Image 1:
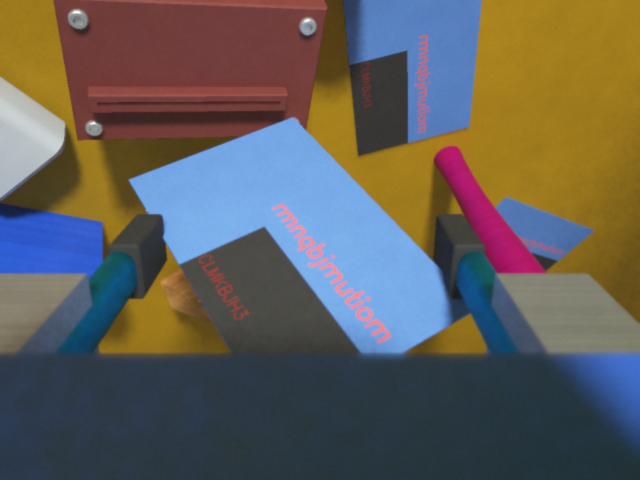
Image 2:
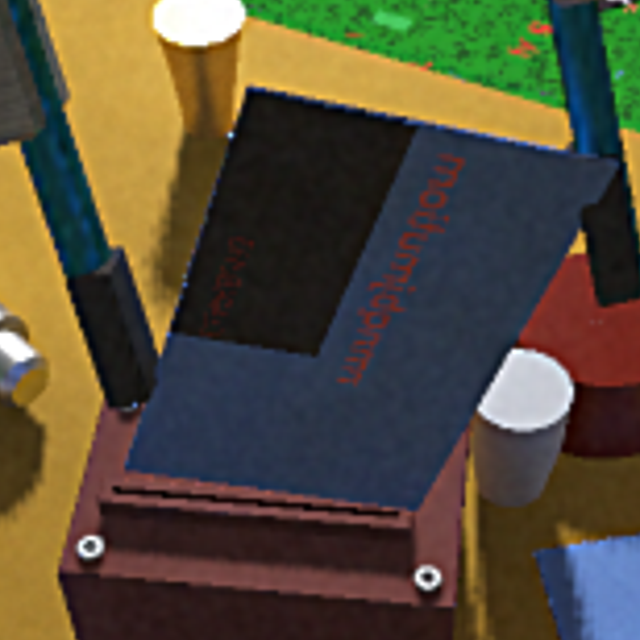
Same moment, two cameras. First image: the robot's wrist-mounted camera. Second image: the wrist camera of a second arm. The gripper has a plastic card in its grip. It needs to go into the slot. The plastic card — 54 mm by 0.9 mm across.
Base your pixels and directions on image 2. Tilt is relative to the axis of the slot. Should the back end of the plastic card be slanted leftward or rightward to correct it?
It should be slanted leftward.

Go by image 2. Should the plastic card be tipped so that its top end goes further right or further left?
left

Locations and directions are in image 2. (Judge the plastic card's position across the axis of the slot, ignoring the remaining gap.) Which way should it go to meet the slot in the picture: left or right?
Left

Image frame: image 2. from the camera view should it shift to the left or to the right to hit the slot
to the left

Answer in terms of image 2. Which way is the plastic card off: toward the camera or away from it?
Toward the camera, 7 mm.

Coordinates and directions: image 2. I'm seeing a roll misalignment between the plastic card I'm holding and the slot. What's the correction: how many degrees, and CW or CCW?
10° CW
